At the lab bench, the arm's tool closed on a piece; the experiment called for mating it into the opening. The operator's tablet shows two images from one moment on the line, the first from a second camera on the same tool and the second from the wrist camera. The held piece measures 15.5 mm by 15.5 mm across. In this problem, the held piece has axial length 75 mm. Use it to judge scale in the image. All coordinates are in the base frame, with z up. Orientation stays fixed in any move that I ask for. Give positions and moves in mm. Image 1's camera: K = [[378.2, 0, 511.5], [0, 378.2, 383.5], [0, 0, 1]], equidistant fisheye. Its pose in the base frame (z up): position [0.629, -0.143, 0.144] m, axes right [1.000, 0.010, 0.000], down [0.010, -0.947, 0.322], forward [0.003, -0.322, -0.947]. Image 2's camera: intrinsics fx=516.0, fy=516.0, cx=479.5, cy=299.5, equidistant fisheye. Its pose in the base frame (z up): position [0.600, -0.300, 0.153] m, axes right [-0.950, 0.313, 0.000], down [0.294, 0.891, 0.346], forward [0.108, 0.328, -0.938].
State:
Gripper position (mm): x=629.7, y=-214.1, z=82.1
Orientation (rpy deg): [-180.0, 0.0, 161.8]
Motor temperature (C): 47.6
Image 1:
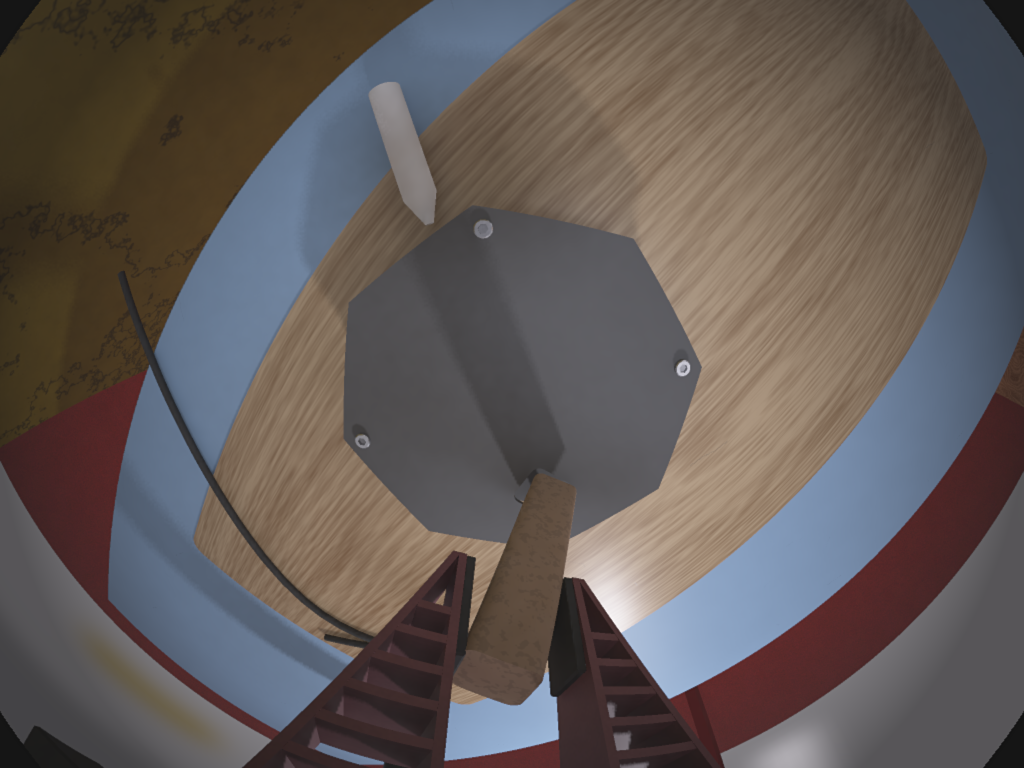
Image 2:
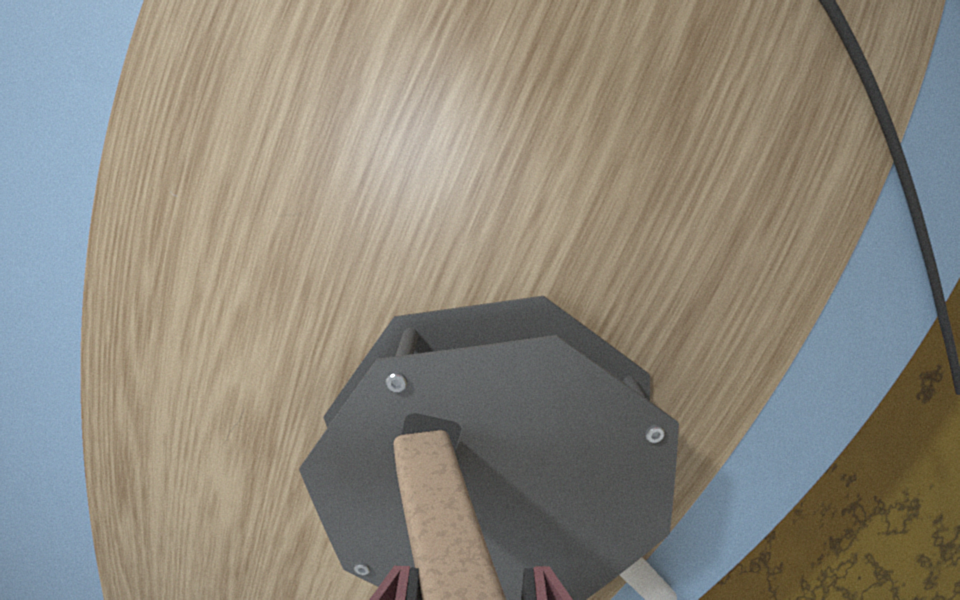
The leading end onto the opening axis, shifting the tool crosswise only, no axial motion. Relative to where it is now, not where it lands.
x=-2.1, y=-1.1, z=0.0
